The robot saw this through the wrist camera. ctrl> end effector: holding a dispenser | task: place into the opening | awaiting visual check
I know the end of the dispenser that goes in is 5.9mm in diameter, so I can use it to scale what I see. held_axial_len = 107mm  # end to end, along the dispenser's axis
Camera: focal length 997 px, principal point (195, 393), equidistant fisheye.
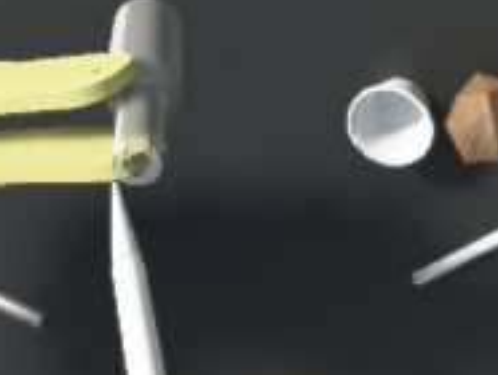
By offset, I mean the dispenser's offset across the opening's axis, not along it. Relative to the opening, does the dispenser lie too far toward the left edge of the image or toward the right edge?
It lies too far toward the left edge.
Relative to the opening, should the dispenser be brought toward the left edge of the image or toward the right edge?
It should be brought toward the right edge.
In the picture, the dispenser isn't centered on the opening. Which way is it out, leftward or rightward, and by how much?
Leftward, 4.8 mm
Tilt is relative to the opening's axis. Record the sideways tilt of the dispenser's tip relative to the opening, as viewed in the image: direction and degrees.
Left, 7°
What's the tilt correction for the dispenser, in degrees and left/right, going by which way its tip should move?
7° right
